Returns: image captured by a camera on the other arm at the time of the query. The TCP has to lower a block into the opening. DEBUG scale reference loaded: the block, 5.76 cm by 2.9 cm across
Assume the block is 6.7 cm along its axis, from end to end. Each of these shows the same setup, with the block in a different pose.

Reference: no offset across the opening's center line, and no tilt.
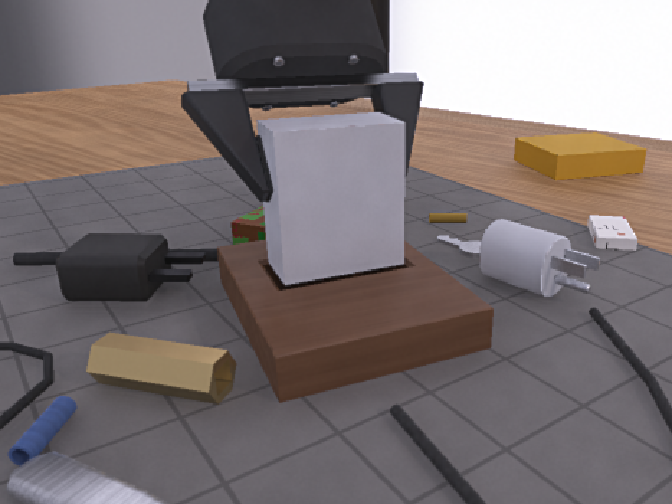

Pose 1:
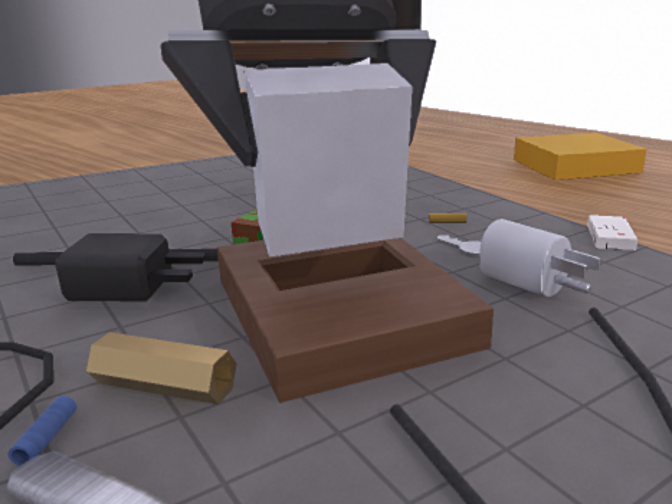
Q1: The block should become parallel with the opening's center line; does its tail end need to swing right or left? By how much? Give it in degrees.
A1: 1° left
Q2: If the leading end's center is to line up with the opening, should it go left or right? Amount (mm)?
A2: 2.0 mm right
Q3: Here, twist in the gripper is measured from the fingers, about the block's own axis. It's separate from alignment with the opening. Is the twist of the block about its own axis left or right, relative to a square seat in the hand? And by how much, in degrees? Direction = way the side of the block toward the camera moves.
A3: 1° left
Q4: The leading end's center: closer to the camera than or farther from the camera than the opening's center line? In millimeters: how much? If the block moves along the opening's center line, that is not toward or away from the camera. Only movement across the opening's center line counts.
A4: 15.2 mm closer
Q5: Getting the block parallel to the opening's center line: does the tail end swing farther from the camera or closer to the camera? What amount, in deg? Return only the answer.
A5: 11° farther
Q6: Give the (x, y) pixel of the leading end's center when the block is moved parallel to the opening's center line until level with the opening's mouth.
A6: (332, 276)

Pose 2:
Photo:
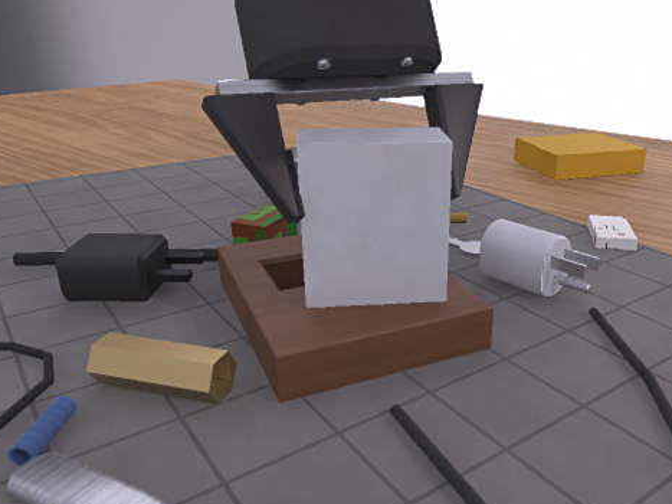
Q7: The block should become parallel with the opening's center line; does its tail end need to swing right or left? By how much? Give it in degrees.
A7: 0°
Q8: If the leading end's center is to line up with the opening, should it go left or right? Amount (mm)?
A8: 17.0 mm left
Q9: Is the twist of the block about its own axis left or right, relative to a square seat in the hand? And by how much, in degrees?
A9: 19° left
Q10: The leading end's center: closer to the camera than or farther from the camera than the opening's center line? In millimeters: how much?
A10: 30.6 mm closer
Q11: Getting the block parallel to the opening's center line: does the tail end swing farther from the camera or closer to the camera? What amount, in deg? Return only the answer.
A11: 0°
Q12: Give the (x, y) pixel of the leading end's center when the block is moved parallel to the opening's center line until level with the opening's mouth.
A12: (374, 289)

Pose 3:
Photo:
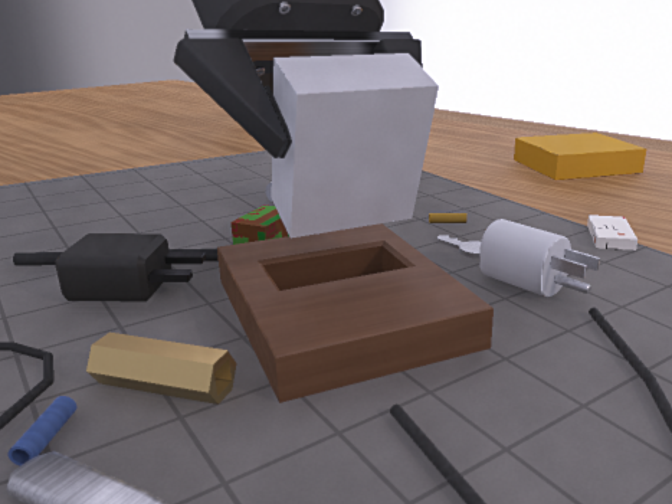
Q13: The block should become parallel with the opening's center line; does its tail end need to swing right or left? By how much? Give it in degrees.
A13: 6° left
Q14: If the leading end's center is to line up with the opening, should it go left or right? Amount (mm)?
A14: 3.7 mm left
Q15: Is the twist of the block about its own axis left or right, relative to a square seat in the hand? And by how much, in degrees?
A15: 10° left
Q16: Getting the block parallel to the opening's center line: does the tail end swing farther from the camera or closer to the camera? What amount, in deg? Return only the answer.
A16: 20° farther
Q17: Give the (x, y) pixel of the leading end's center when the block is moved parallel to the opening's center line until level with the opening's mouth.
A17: (344, 263)

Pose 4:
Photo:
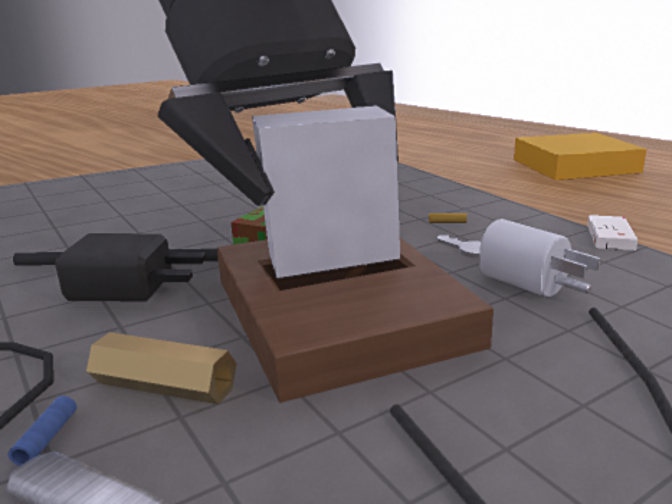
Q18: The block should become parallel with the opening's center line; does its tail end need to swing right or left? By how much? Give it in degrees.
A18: 2° right
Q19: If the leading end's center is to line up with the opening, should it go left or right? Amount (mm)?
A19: 0.9 mm right
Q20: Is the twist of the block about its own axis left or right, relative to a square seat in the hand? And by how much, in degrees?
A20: 23° left
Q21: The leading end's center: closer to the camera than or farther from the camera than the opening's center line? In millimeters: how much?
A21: 4.5 mm farther
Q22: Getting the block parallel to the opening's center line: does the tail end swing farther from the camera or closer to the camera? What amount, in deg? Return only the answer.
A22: 1° farther
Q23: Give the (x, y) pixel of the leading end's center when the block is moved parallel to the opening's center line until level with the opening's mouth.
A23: (334, 259)

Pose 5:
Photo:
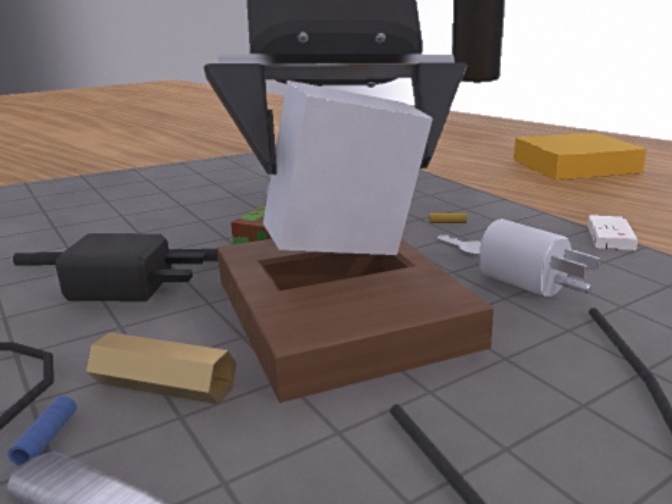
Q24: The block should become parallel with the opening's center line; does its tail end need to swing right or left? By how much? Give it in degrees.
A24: 13° left
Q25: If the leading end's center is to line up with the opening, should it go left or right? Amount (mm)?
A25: 2.2 mm right
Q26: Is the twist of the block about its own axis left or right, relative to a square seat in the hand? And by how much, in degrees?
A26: 14° right
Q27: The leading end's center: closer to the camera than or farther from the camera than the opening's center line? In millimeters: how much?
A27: 3.4 mm farther
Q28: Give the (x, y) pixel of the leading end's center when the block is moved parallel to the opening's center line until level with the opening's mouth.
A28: (331, 260)

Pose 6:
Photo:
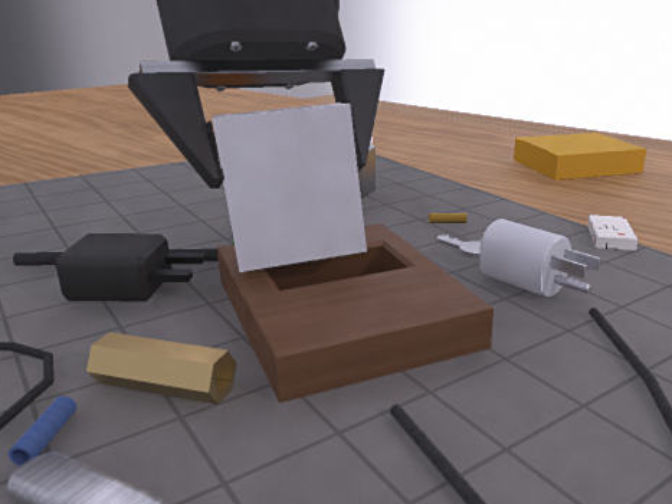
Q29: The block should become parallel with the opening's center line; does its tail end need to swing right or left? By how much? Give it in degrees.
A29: 5° right
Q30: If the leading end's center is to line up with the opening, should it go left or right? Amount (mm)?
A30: 16.2 mm right
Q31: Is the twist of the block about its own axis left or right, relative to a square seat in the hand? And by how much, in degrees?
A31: 14° left
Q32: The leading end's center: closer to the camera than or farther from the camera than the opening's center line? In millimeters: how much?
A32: 3.8 mm farther
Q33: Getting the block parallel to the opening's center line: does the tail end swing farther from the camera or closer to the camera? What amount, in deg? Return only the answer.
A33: 7° closer
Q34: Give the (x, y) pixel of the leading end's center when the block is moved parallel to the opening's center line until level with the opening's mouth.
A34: (301, 261)
